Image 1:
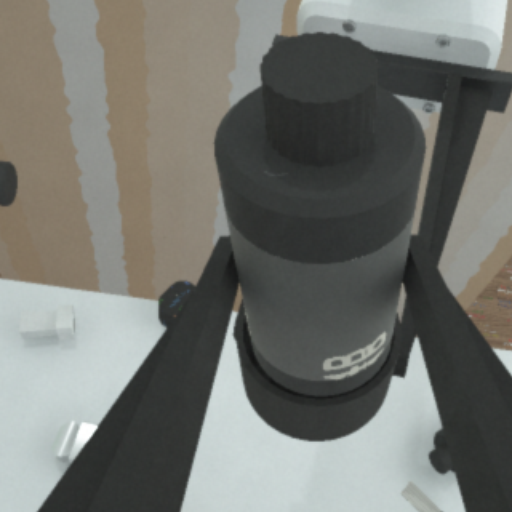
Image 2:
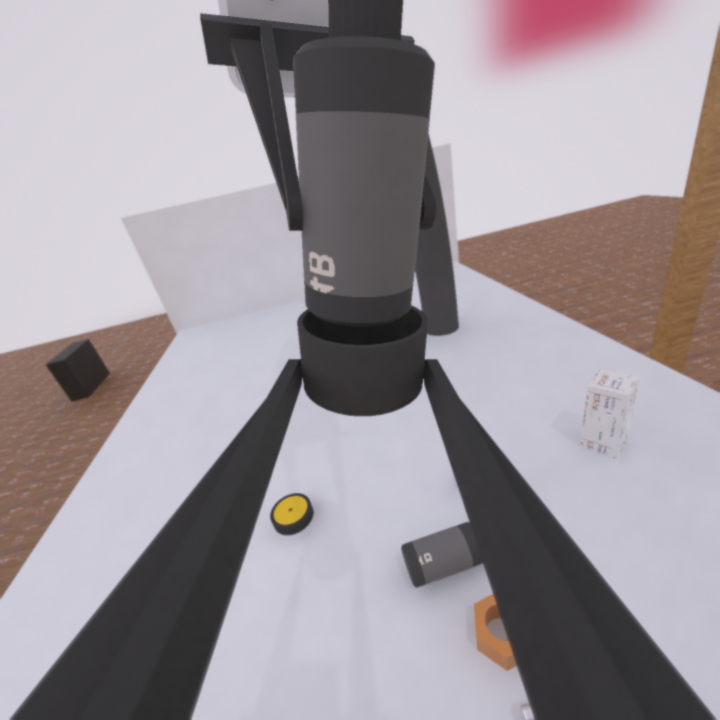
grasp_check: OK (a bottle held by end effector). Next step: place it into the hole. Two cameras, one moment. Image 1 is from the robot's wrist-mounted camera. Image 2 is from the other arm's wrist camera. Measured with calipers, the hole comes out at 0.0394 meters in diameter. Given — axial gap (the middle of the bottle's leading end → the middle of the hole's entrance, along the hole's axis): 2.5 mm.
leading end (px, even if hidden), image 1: (321, 334)
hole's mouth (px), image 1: (318, 328)
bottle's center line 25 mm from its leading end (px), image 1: (321, 277)
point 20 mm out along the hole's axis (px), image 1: (321, 284)
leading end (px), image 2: (358, 307)
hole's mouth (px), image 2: (362, 318)
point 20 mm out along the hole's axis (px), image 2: (361, 257)
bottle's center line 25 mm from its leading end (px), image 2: (360, 229)
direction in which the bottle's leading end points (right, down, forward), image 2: [-0.03, 0.87, 0.50]
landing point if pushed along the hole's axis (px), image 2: (358, 315)
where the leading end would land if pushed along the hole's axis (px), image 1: (321, 339)

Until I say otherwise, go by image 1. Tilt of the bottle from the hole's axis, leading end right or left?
right

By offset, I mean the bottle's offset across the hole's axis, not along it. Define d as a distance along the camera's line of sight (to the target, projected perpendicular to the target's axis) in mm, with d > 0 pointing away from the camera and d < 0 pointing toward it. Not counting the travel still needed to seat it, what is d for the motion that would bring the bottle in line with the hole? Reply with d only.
3

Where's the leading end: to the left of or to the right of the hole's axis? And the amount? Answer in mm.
1 mm right

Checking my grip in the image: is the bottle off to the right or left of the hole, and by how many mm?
Right, 1 mm

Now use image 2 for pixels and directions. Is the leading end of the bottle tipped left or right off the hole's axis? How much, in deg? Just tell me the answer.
2.2° left
